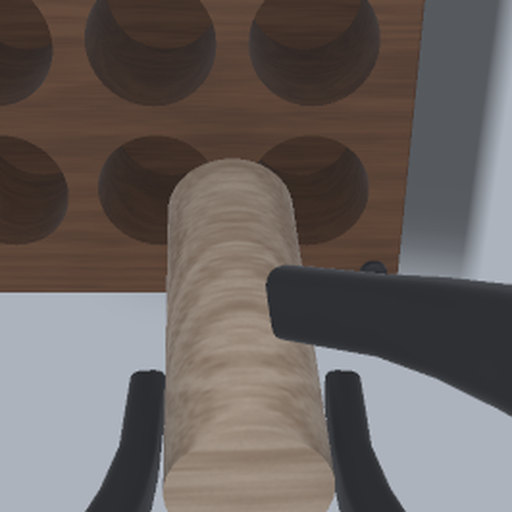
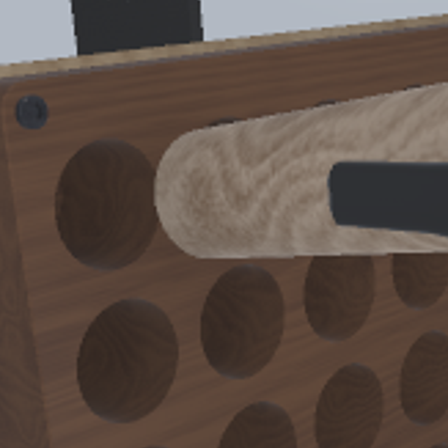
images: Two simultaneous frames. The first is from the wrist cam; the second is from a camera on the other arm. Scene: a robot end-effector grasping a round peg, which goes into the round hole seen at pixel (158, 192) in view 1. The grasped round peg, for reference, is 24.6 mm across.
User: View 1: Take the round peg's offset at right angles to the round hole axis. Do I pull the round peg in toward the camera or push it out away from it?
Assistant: Push it out away from the camera, 2.0 mm.
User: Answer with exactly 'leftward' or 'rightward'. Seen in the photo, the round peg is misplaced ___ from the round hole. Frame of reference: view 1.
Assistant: rightward
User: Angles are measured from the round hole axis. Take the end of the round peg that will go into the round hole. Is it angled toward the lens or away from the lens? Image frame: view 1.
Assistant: Toward the lens
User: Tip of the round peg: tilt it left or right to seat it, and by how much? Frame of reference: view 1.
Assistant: Right by 4°
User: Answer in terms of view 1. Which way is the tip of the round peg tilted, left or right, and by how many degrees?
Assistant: Left, 4 degrees
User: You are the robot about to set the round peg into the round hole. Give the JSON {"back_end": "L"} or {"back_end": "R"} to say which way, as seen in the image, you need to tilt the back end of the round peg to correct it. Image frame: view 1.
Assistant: {"back_end": "L"}
